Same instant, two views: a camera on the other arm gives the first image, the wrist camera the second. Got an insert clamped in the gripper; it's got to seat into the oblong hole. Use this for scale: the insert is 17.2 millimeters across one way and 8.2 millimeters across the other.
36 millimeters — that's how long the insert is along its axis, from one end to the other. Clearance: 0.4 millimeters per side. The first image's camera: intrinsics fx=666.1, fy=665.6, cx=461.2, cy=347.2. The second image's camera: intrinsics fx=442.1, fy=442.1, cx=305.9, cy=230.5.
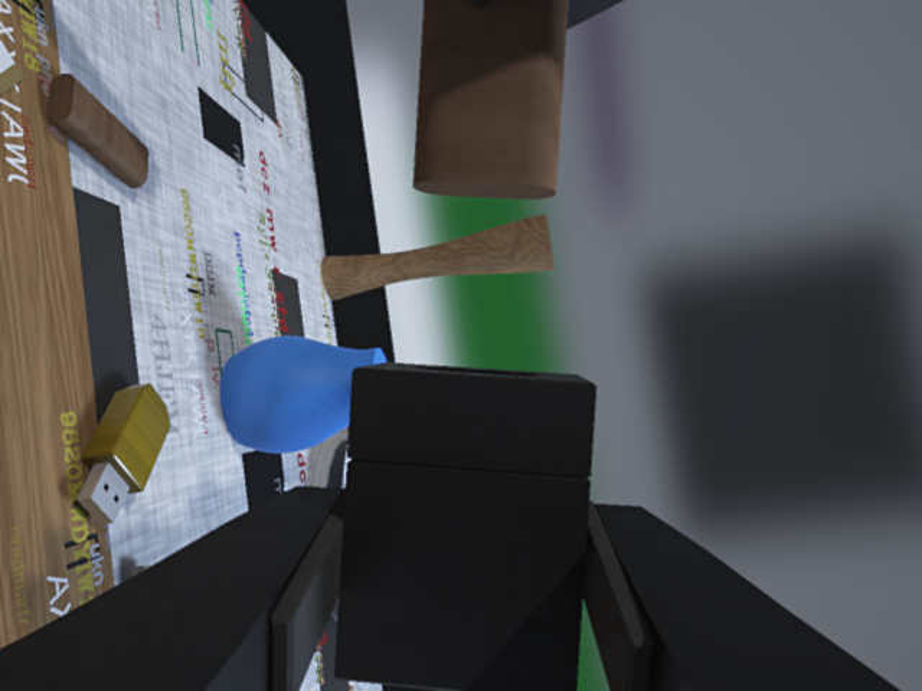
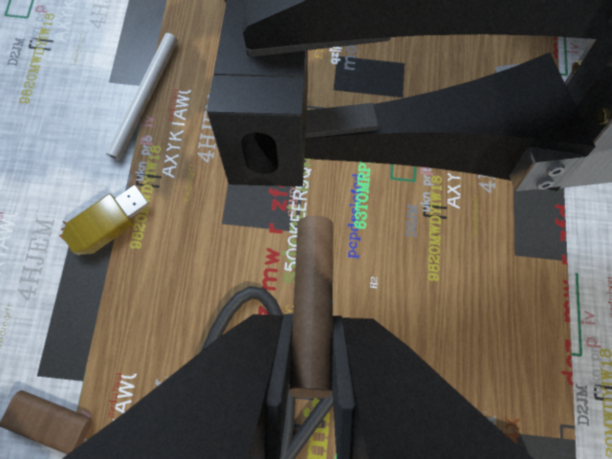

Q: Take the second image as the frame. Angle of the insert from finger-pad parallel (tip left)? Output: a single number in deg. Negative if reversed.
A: 0

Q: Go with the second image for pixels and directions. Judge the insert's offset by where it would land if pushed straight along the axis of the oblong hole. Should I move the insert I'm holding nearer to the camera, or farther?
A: I should move it farther.

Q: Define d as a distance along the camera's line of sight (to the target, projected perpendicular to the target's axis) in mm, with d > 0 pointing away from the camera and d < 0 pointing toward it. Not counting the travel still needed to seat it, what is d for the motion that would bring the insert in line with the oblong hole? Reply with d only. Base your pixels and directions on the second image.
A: 1.3
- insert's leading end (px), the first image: (483, 190)
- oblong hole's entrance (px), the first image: (477, 371)
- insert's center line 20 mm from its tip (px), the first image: (494, 22)
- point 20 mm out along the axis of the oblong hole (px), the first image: (486, 231)
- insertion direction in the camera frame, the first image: [-0.06, 1.00, 0.02]
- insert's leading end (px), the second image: (315, 232)
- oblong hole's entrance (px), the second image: (260, 154)
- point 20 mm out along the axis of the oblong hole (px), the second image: (253, 222)
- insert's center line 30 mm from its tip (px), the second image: (311, 362)
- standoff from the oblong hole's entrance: 22.5 mm
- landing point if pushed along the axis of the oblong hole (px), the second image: (317, 155)
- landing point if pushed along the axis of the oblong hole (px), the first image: (472, 377)
